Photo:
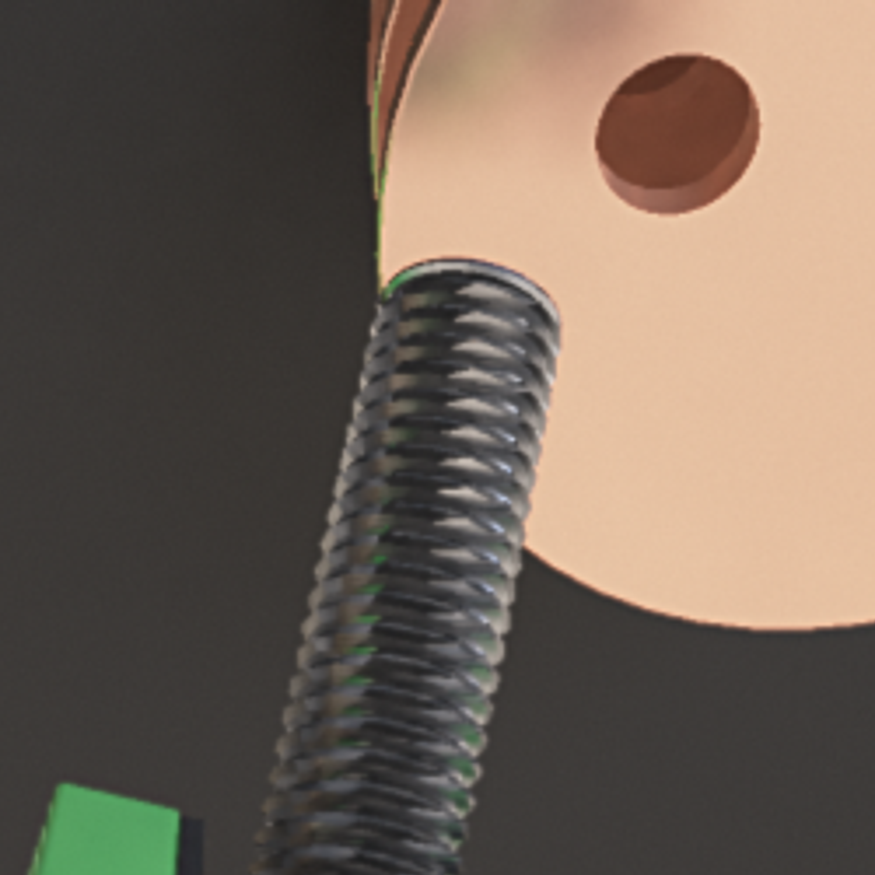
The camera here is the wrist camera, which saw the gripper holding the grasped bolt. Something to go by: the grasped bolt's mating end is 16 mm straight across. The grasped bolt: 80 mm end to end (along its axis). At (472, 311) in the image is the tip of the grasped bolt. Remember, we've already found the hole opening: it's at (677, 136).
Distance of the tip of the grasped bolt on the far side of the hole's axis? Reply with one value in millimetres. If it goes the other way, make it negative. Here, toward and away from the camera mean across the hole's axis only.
-8.1
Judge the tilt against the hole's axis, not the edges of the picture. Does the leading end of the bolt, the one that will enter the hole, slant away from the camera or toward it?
toward
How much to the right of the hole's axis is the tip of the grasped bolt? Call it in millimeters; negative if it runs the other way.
-21.2
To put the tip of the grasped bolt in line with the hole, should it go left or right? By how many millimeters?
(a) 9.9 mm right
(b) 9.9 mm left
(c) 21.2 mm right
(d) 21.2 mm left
c
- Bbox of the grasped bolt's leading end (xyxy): [386, 256, 557, 361]
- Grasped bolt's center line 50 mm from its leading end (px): (355, 872)
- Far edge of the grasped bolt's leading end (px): (500, 361)
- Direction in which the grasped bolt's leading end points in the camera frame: [0.20, -0.93, 0.31]
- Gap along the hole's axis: 38.6 mm
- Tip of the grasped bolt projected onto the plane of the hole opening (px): (448, 123)
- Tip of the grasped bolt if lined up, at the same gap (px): (741, 325)
